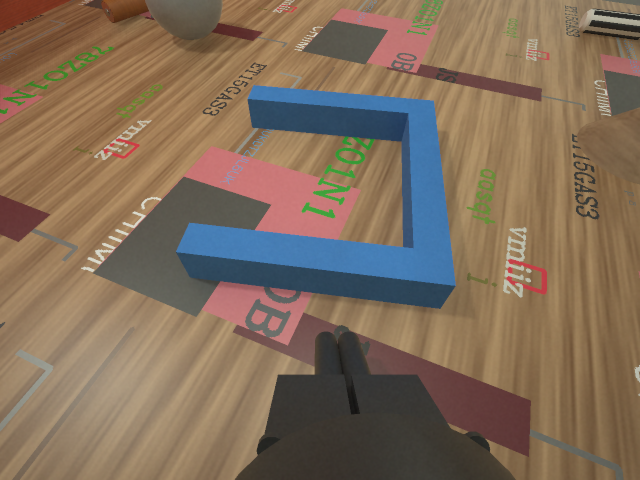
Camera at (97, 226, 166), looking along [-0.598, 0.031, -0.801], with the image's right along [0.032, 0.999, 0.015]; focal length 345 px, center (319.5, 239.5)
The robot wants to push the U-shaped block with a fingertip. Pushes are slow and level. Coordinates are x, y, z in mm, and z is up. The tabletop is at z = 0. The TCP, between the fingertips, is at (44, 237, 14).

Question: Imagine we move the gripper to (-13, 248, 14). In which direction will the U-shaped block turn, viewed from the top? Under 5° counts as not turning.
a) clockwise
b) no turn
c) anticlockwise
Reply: b

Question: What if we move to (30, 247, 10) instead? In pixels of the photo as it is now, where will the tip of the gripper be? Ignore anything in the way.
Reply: (354, 322)

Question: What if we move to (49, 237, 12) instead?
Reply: (337, 359)
